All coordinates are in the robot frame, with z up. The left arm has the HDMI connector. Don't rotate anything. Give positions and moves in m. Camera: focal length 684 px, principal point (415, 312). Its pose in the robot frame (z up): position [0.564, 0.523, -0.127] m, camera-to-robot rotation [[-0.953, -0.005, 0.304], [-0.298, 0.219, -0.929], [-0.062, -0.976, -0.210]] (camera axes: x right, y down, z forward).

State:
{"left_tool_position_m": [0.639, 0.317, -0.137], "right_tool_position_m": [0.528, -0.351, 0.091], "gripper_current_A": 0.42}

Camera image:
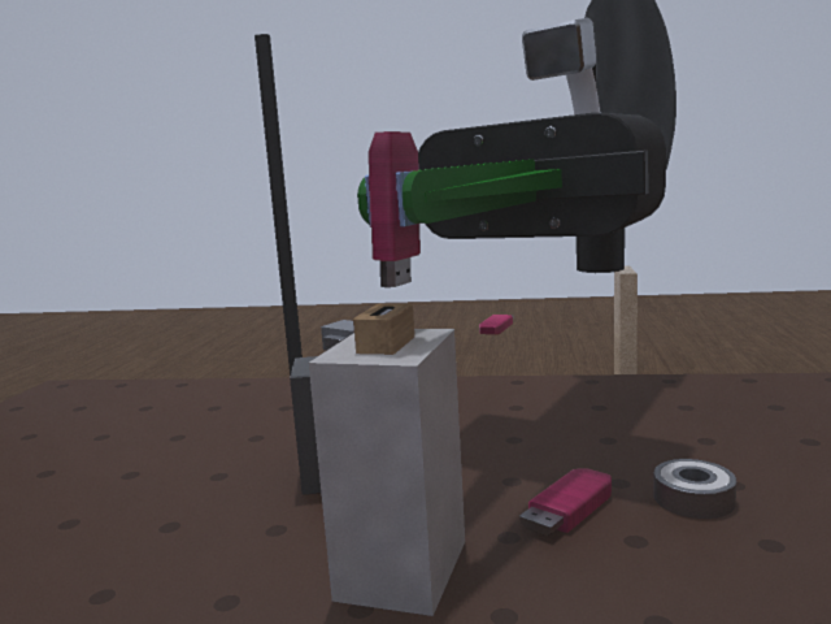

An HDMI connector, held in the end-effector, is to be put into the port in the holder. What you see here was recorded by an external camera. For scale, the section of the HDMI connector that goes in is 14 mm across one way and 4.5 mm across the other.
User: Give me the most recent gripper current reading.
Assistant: 0.42 A
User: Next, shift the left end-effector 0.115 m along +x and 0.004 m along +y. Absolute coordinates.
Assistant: [0.754, 0.321, -0.137]
